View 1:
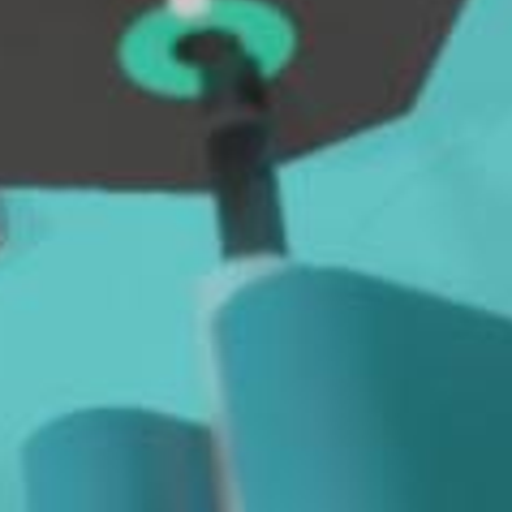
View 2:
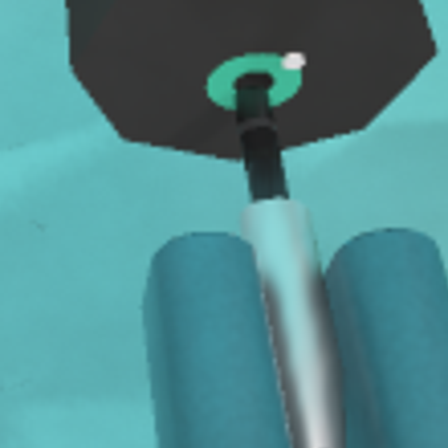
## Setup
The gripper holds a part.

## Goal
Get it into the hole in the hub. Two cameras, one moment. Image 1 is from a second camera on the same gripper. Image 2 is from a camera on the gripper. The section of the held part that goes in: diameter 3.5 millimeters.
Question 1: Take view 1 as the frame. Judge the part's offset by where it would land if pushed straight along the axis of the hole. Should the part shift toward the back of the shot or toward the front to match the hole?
Toward the front
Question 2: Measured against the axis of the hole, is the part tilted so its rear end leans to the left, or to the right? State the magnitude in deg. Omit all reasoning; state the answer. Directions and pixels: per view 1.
left, 1.5°
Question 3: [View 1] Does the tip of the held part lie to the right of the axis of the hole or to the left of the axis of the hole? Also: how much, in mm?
right, 1 mm
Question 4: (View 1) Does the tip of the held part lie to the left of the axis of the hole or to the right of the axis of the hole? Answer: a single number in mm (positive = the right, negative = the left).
1
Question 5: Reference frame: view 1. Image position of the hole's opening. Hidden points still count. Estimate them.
(206,47)
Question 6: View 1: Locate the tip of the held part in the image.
(227,59)
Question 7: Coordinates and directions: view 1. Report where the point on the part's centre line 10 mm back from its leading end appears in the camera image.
(250,219)
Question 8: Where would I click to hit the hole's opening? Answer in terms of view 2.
(253,82)
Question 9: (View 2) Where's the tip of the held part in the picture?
(250,93)
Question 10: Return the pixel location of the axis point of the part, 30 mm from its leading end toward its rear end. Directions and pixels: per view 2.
(305,391)
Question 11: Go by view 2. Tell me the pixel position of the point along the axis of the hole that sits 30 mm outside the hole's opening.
(313,385)
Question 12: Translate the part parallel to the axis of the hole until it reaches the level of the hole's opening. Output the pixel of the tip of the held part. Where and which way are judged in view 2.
(250,91)
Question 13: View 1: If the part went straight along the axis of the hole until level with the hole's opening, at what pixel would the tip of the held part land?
(226,56)
